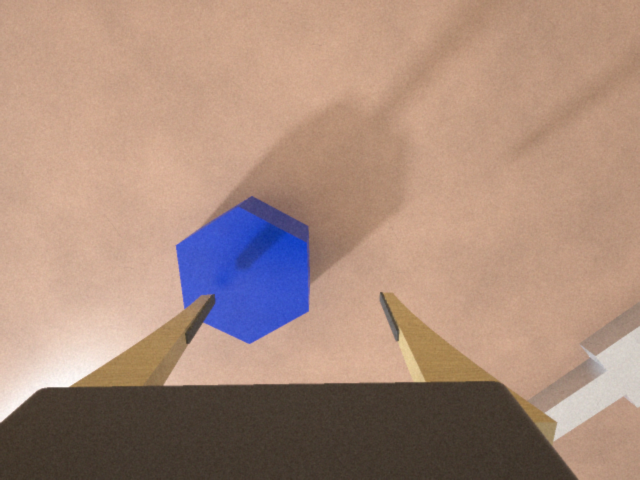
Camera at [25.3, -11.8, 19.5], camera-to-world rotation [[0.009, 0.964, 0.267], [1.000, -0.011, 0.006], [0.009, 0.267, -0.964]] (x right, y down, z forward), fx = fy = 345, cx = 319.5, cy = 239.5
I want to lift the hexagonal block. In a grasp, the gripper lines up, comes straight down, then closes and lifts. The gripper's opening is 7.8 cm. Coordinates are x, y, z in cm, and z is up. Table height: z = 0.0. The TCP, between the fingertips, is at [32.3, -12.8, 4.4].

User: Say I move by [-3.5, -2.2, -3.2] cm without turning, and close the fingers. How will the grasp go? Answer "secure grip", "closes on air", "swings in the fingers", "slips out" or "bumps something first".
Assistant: slips out
